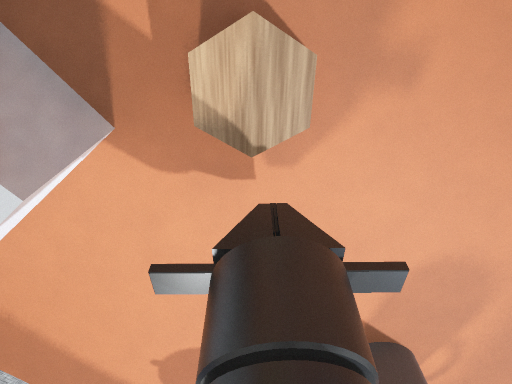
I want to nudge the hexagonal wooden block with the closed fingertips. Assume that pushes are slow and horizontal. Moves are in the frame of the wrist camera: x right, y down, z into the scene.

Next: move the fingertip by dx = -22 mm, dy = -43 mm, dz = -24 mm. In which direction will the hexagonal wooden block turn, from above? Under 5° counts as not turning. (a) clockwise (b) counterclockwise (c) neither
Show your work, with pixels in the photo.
The push goes from (272, 211) to (234, 135).
In the photo, it goes mostly up.
The center of mass is at (252, 86).
The push's line passes left of the center of mass.
Pushing up, left of the center of mass, turns it clockwise.
Answer: a

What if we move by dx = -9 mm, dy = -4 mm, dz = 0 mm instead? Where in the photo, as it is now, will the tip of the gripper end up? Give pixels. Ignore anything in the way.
(258, 204)

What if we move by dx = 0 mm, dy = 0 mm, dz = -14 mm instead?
(274, 212)

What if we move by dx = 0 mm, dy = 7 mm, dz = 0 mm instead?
(272, 222)
